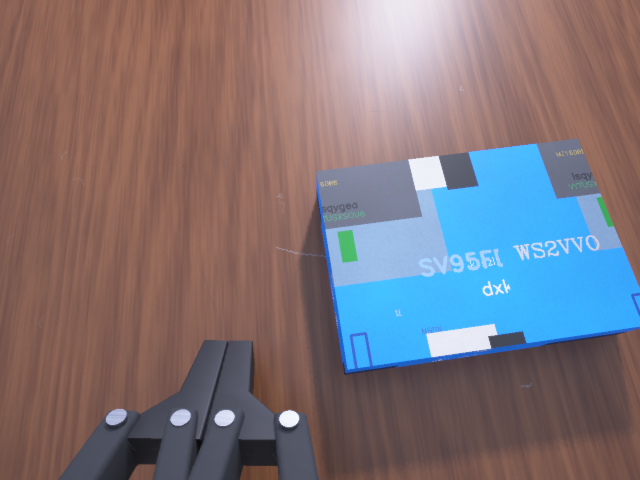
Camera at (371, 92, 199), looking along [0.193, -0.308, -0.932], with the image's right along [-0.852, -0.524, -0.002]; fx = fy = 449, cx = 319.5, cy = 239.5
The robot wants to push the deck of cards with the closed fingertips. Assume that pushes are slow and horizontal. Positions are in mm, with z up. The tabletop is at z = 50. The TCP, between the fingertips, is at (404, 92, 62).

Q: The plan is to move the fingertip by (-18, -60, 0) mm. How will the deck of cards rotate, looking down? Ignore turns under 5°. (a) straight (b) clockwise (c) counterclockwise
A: b

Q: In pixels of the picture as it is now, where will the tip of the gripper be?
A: (378, 223)
